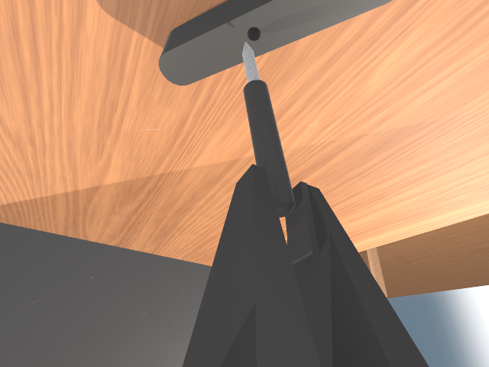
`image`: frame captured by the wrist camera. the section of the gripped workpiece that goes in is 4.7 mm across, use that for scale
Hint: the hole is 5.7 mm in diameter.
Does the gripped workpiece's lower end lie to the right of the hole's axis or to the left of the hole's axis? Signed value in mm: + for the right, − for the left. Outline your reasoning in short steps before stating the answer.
Tip at (245, 42), hole at (253, 34)
Gap along the axis ≈ 4.2 mm
Pushed straight in, it lands at (246, 37)
Its miss has a component of 7.5 px to the left
Scale that way ≈ 2.38 px/mm
Offset = 7.5 / 2.38 = 3.2 mm
So: -3.2
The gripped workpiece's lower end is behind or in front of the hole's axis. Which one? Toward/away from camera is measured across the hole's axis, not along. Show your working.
Tip at (245, 42), hole at (253, 34)
Gap along the axis ≈ 4.2 mm
Pushed straight in, it lands at (246, 37)
Its miss has a component of 3.8 px away from the viewer
Scale that way ≈ 2.43 px/mm
Offset = 3.8 / 2.43 = 1.6 mm
So: behind
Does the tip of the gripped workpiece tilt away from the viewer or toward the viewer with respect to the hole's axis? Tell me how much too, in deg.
toward, 4 degrees
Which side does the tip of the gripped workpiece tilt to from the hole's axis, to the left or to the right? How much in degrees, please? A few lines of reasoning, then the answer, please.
Tip at (245, 42)
50 mm back along its center line: (265, 138)
If it were straight, that would be at (237, 130)
The difference has a component of 29.0 px to the right
At about 3.16 px/mm, that's 29.0 / 3.16 = 9.2 mm
Its tail end leans asin(9.2 / 50) = 11° that way, so its tip points to the left
So: left, 11 degrees
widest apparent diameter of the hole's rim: 14 px
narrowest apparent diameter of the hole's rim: 14 px
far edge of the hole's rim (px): (253, 40)
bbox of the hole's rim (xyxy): [247, 26, 260, 40]
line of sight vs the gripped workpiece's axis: 34 degrees
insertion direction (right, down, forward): [0.05, -0.84, 0.54]
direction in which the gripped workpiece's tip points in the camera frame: [-0.13, -0.87, 0.47]
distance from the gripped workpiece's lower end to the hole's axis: 3.5 mm
